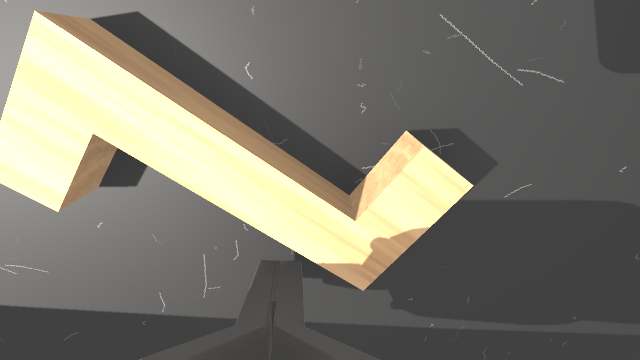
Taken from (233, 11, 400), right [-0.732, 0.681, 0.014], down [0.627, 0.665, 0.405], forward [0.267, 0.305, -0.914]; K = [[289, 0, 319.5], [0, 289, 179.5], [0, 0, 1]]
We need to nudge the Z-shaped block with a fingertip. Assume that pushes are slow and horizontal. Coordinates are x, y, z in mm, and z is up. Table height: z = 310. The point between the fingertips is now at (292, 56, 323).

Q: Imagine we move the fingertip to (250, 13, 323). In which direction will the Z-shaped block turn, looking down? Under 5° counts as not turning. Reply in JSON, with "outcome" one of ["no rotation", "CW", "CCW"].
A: {"outcome": "CCW"}

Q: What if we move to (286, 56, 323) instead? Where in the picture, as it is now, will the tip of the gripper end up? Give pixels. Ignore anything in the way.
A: (292, 272)

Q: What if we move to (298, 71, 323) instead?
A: (299, 313)

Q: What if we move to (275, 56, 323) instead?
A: (316, 254)

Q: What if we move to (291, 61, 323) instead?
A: (292, 288)
